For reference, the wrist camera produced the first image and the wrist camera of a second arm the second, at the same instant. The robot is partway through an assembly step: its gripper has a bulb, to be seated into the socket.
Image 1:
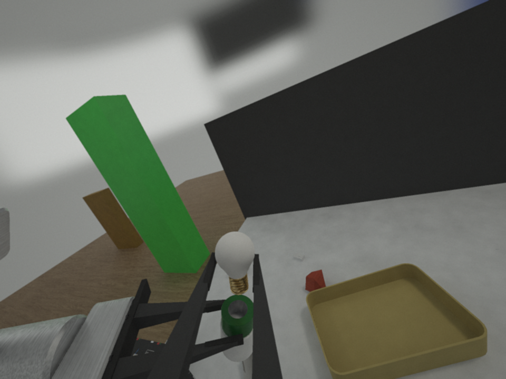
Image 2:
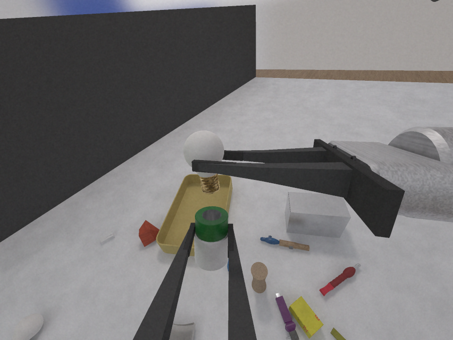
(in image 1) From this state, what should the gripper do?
Tilt the bulb's back end 6° to the right and 8° toward the viewer, pivoting on its leading end. Move the bulb 1.6 mm to the left and 0.9 mm toward the viewer. Then slide it straight in.
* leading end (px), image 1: (239, 288)
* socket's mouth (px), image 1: (237, 308)
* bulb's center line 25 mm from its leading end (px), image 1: (236, 264)
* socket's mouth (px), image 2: (211, 214)
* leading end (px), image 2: (211, 189)
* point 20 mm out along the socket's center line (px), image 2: (211, 195)
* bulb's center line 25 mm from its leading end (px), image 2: (206, 164)
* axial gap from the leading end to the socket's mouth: 25.7 mm
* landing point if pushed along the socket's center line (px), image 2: (211, 213)
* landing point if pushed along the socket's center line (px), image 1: (239, 307)
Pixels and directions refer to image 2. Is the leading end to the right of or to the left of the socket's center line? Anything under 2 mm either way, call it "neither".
neither
